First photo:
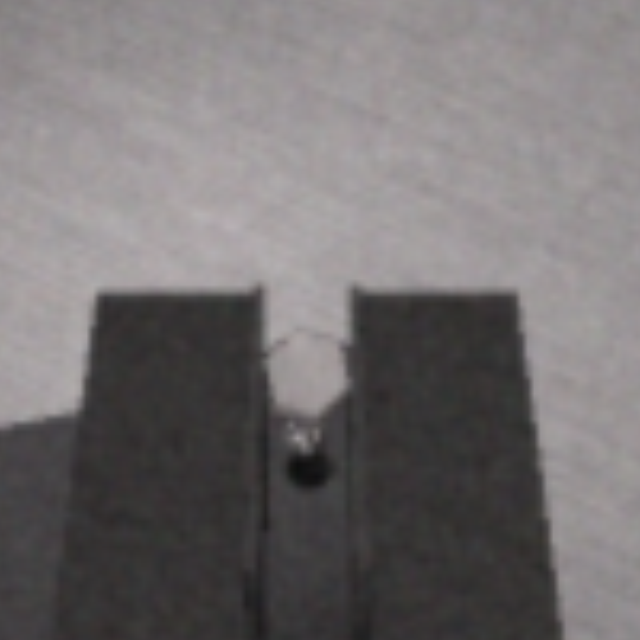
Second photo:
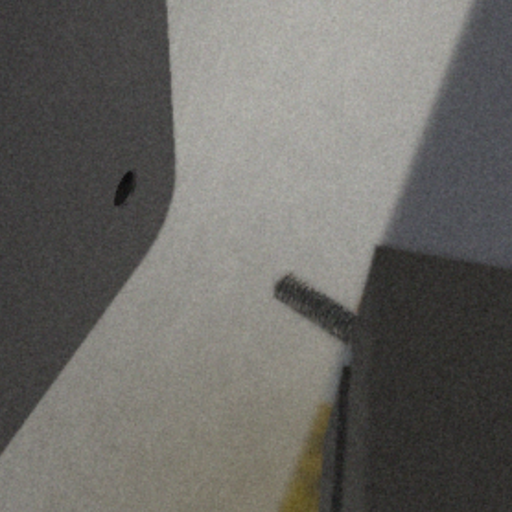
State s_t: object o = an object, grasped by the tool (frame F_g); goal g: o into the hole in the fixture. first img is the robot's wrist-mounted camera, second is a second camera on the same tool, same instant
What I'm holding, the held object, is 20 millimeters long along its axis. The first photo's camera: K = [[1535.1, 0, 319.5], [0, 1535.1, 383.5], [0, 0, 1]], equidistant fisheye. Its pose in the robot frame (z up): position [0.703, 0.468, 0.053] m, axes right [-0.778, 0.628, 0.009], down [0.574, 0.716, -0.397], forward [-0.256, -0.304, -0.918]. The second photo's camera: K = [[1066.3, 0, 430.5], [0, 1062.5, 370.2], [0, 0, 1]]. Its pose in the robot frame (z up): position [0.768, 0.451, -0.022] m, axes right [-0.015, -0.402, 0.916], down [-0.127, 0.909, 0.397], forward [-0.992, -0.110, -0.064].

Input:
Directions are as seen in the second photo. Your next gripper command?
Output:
Tilt the object's back end 9° up in the image and 9° farther from the camera, pivoting on its tip. Shift the object 2 mm up in the image and 3 mm farther from the camera. Then slide it straight in.

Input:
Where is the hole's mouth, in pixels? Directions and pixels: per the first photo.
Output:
[309, 467]

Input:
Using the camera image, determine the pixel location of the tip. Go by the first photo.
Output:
[304, 429]

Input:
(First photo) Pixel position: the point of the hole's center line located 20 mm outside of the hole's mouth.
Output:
[310, 361]

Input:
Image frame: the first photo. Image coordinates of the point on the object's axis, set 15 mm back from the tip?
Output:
[306, 388]

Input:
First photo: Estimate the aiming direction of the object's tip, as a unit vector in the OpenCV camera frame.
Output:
[-0.02, 0.19, 0.98]

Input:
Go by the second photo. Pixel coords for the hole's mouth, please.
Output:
[125, 189]

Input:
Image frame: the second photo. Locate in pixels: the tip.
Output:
[281, 284]

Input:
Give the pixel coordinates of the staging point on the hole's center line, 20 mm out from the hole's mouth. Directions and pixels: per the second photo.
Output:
[330, 277]

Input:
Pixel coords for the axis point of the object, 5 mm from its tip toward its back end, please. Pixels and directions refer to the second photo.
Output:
[328, 314]

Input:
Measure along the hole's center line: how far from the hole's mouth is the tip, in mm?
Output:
17 mm

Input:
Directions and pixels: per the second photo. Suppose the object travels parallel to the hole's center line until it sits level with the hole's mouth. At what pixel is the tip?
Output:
[104, 207]

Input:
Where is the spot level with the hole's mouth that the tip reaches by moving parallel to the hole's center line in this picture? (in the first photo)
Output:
[304, 511]
